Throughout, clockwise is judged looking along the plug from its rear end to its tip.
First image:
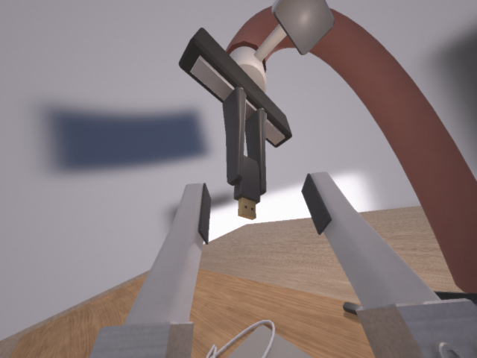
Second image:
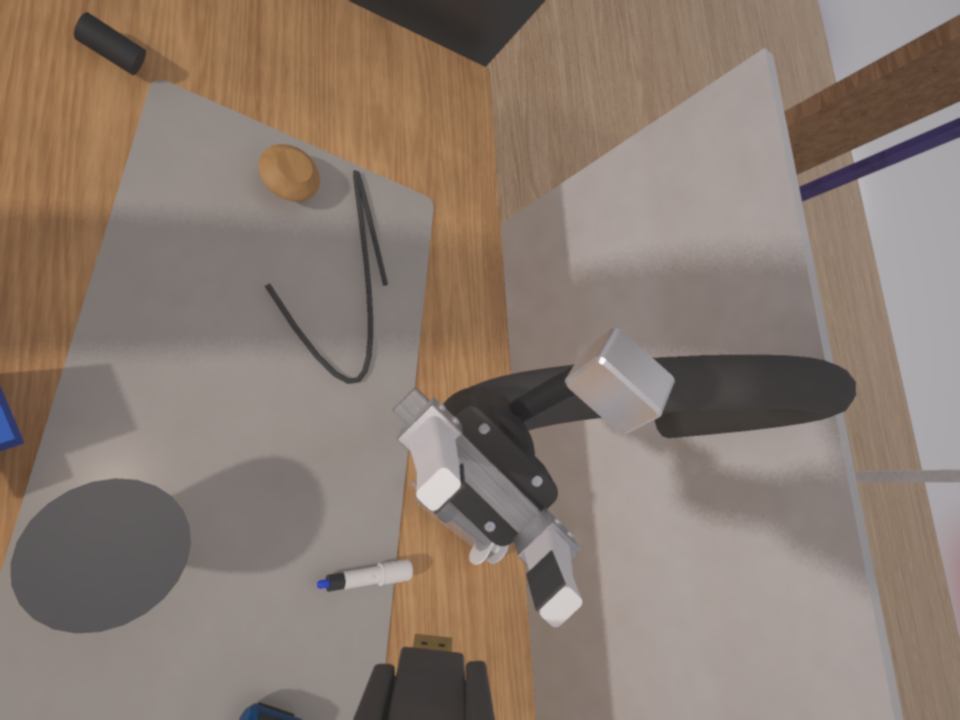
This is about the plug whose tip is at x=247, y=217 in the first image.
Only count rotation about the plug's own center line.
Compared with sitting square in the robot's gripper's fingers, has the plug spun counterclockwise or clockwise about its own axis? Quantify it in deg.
clockwise, 9 degrees

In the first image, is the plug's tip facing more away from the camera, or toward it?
toward

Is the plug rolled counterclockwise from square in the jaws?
no
